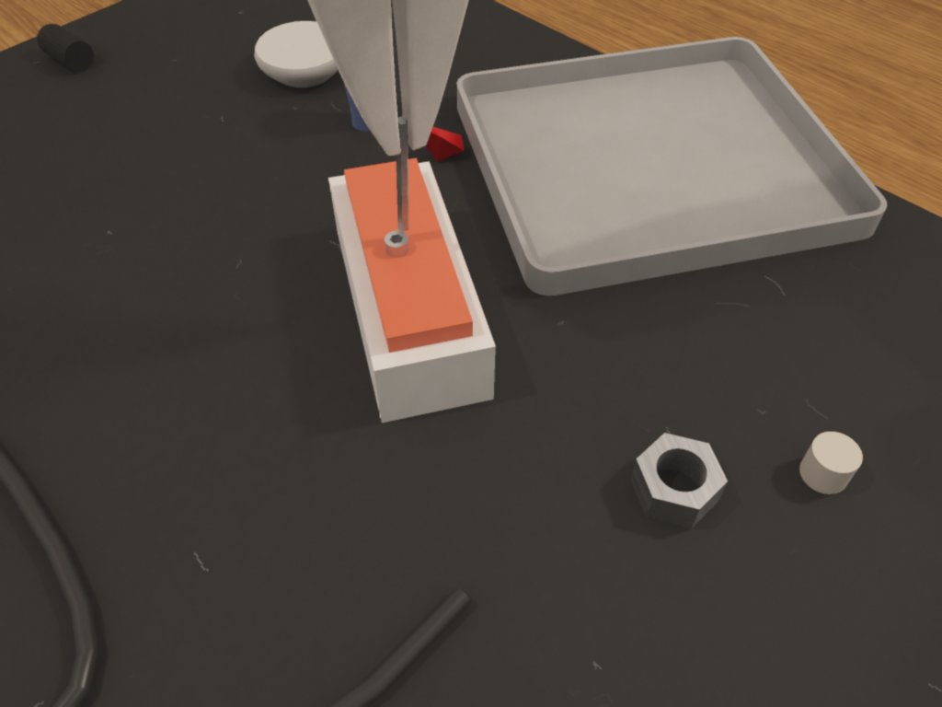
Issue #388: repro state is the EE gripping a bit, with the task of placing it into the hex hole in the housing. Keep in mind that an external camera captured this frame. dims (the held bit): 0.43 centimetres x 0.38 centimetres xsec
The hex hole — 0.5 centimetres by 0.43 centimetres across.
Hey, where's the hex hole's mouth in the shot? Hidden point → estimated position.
(396, 238)

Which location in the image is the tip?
(403, 228)

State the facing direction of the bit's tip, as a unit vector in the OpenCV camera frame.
[-0.05, 0.64, 0.77]

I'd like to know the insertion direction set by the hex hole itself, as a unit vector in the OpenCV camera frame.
[0.00, 0.63, 0.78]

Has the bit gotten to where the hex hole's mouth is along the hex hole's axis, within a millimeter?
Yes

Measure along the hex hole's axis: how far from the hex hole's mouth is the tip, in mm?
0.2 mm

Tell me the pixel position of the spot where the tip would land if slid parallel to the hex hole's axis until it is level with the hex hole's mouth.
(403, 228)

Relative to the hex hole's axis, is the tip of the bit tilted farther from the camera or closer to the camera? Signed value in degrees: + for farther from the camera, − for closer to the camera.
0

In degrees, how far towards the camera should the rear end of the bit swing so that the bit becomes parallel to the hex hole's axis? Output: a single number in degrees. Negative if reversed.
0

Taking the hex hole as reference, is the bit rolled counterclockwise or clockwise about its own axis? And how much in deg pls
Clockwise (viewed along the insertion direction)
Unclear from this view: probably between 1° clockwise and 27° counterclockwise. A closer look or another angle would help.

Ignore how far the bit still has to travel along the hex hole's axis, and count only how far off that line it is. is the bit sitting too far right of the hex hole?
yes

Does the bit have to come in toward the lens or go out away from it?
in

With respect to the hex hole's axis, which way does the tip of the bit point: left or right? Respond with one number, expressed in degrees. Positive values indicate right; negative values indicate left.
-3

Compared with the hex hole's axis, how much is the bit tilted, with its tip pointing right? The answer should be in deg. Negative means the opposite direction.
-3
